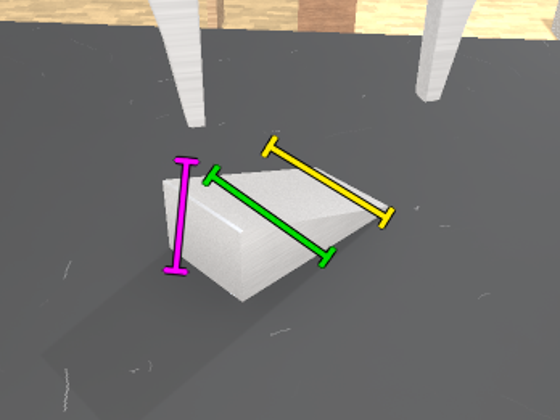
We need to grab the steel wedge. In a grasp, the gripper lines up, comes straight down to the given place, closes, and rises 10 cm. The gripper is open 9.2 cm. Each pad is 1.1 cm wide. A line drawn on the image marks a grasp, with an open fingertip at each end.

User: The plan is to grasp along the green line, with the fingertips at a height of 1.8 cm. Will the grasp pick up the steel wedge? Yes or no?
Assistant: Yes
